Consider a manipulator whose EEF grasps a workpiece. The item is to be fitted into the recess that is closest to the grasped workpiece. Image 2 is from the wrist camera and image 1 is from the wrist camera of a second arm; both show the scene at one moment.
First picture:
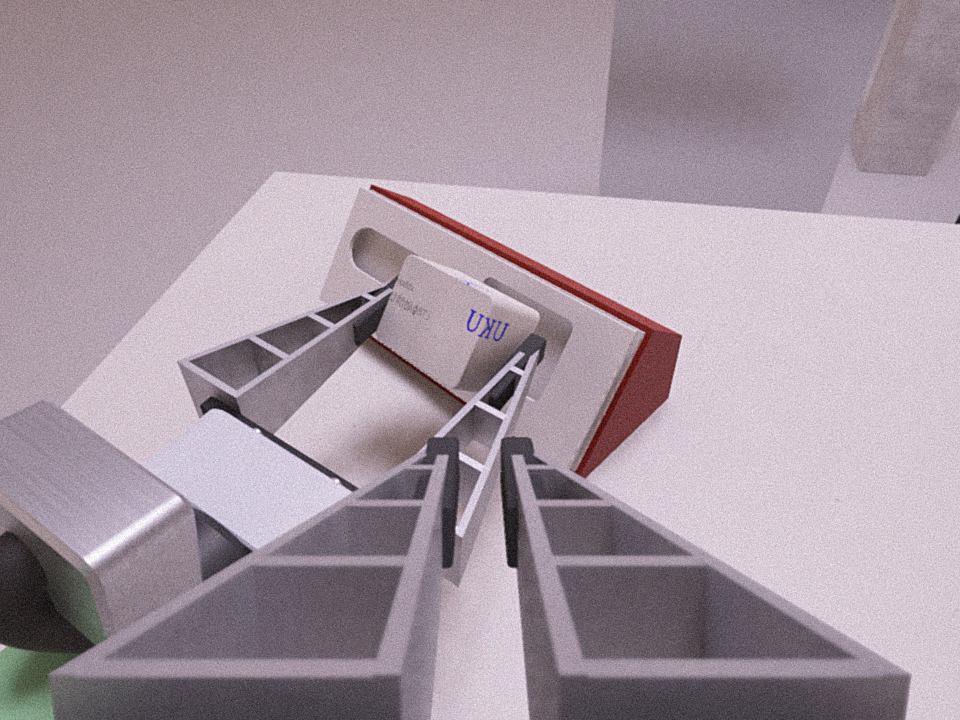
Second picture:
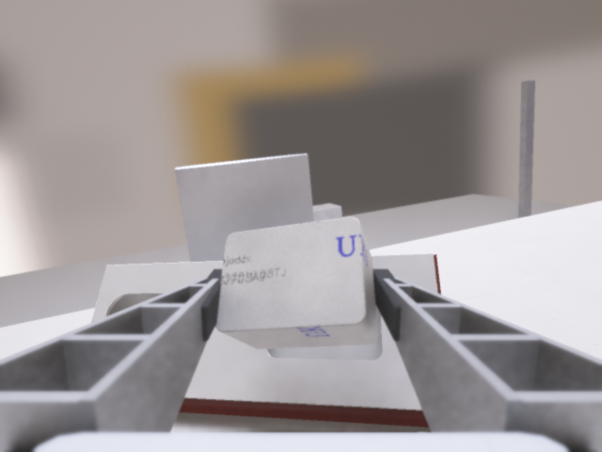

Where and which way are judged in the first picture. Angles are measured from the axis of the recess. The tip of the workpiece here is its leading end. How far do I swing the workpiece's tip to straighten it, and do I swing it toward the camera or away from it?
3.4°, away from the camera

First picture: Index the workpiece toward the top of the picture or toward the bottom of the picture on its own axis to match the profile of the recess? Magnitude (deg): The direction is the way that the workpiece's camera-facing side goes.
2.3 deg down

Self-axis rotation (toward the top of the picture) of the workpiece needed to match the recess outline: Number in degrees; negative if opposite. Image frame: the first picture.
-2.3

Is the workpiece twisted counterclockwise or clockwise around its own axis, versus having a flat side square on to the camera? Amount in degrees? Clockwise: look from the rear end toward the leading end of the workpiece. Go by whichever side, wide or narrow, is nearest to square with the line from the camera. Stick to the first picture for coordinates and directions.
12.0 deg clockwise
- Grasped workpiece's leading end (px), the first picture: (479, 331)
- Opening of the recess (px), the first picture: (511, 337)
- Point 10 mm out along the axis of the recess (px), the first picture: (499, 336)
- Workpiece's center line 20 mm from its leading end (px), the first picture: (449, 323)
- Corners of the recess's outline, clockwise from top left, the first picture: (486, 274), (576, 323), (537, 404), (453, 349)
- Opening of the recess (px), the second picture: (323, 314)
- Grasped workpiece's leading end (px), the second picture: (312, 299)
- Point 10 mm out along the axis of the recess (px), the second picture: (319, 310)
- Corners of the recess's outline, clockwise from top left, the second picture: (272, 275), (378, 272), (382, 360), (265, 357)
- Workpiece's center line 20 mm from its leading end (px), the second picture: (297, 284)
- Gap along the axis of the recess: 25.9 mm
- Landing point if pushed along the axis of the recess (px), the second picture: (322, 312)
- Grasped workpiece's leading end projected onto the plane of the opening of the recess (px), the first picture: (511, 335)

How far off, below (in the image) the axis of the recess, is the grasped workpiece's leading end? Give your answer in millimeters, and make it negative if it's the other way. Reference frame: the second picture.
-0.9

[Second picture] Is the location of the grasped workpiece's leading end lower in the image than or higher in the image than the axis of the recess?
Higher

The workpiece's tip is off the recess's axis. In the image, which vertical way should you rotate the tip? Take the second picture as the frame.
Up

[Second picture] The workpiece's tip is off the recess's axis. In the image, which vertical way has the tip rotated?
Down
